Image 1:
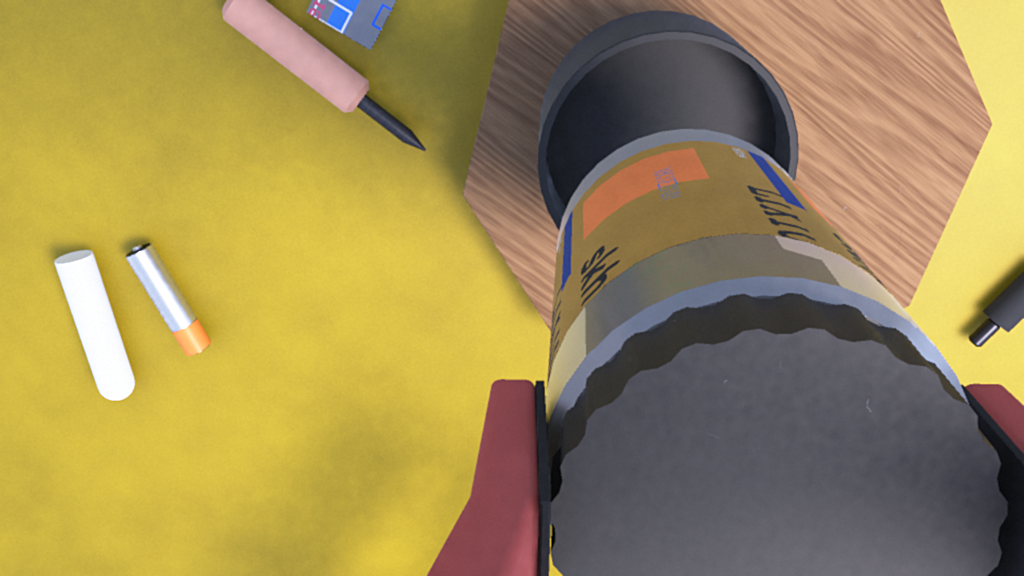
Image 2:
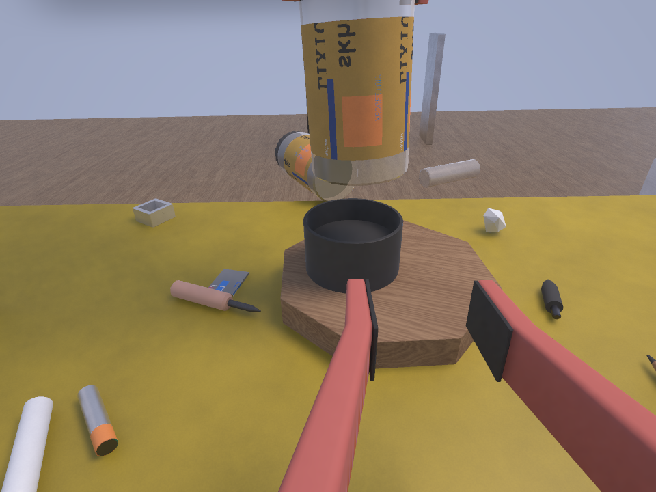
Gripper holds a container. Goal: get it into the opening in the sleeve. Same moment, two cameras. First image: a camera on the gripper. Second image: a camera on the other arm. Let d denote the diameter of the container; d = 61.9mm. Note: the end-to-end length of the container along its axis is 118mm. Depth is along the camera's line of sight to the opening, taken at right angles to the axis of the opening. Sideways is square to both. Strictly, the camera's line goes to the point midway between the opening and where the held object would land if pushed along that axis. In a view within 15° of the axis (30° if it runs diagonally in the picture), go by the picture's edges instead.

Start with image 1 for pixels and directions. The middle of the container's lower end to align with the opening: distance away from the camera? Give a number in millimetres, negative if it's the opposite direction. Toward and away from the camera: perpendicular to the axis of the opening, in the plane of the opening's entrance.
-10.3
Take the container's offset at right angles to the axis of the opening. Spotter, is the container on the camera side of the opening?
No
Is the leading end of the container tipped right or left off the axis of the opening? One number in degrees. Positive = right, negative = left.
0
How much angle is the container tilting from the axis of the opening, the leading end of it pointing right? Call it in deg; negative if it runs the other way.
0
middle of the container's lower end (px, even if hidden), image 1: [682, 251]
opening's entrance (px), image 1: [667, 163]
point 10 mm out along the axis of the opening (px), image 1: [671, 173]
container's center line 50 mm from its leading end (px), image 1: [707, 330]
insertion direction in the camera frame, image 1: [0.04, -0.39, 0.92]
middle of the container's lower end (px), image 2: [359, 170]
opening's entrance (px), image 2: [352, 218]
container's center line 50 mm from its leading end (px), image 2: [358, 89]
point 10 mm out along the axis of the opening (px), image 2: [353, 205]
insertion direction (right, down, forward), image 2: [0.02, 0.86, 0.50]
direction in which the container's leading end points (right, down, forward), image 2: [0.06, 0.88, 0.47]
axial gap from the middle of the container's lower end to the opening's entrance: 40.2 mm
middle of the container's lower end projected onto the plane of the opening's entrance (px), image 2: [358, 224]
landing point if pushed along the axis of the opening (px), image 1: [664, 201]
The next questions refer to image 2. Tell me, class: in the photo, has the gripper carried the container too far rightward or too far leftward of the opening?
It has carried it too far rightward.
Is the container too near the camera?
Yes
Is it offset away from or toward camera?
Toward
